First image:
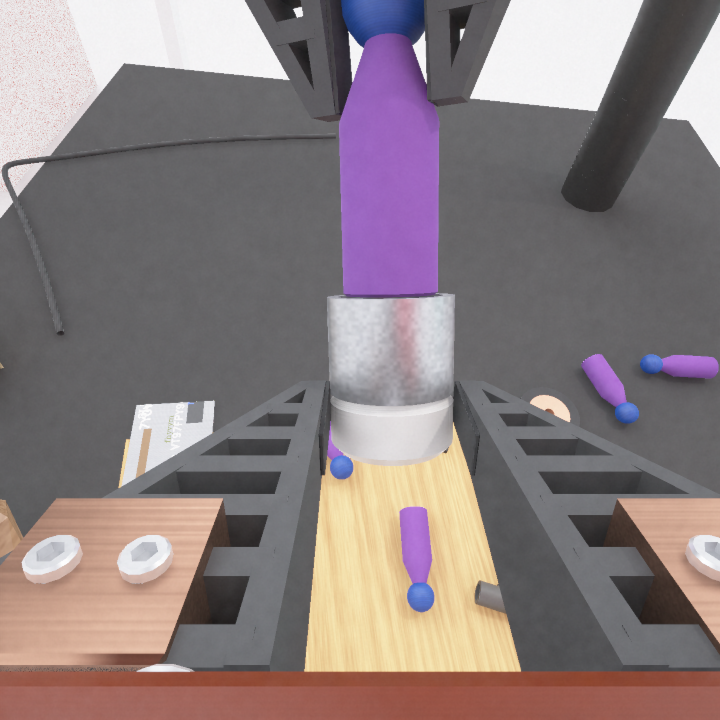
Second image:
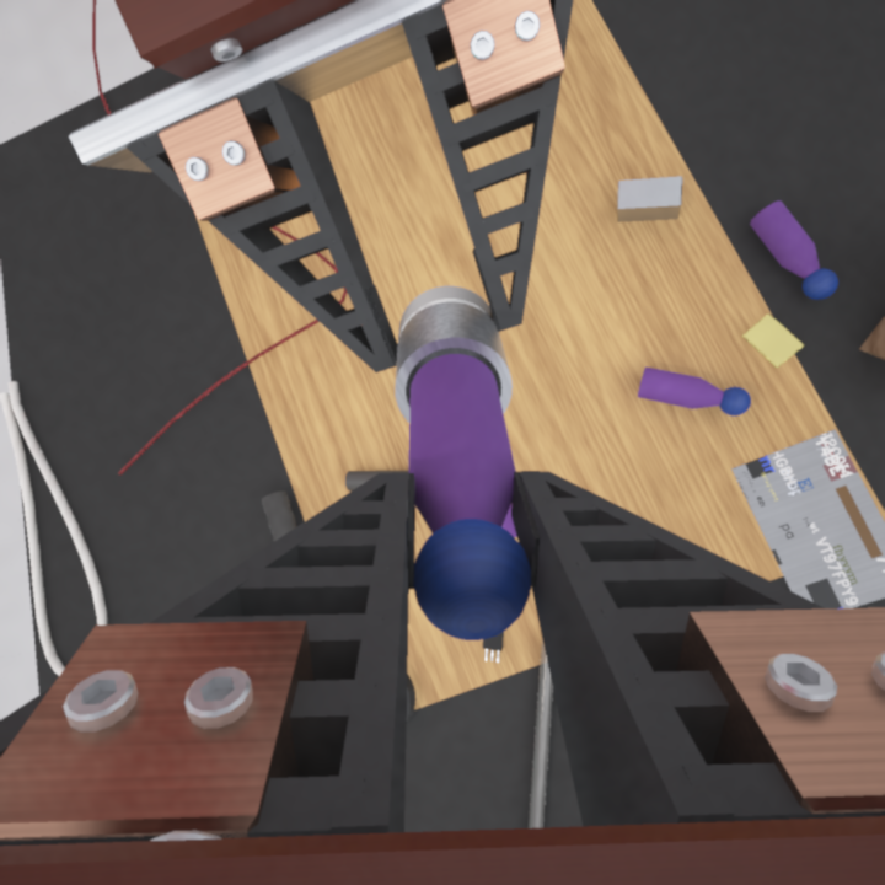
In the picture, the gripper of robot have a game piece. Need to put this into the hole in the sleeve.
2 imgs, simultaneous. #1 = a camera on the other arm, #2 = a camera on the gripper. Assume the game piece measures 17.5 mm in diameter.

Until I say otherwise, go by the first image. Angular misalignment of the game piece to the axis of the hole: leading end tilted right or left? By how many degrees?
0°
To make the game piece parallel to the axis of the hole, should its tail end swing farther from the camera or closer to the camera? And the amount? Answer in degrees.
0°
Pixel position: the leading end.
(390, 294)
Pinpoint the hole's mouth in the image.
(390, 295)
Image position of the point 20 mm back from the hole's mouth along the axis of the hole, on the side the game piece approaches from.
(389, 183)
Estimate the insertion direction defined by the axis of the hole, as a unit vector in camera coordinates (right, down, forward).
[0.02, 0.98, 0.18]
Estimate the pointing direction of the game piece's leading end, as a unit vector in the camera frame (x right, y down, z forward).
[0.02, 0.98, 0.18]
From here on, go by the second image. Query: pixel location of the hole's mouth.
(453, 391)
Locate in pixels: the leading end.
(453, 391)
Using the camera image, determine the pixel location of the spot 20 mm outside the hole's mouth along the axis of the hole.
(459, 449)
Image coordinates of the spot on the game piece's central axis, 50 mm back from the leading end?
(472, 583)
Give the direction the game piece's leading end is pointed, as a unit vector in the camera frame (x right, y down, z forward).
[-0.03, -0.58, 0.82]
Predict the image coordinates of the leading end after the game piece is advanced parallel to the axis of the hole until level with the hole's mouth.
(453, 391)
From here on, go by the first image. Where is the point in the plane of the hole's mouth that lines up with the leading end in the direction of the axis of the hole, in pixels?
(390, 295)
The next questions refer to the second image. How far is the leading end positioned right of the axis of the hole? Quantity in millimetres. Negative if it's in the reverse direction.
0.0
